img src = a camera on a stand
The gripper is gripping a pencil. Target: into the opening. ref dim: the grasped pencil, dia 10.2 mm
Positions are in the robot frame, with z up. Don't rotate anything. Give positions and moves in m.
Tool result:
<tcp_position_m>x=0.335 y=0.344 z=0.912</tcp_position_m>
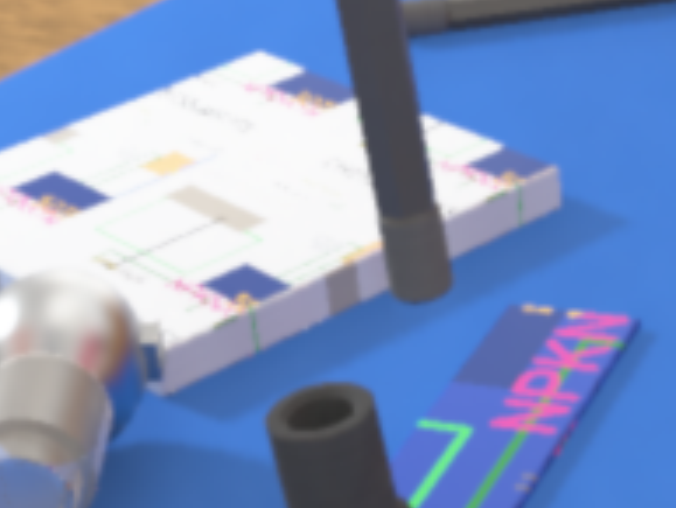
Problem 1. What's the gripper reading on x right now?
0.335 m
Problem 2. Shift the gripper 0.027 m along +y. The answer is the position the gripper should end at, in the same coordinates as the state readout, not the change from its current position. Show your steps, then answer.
Now at x=0.335 y=0.344 z=0.912
Move by x=0.000 y=0.027 z=0.000
x: 0.335 + 0.000 = 0.335
y: 0.344 + 0.027 = 0.371
z: 0.912 + 0.000 = 0.912
Answer: x=0.335 y=0.371 z=0.912
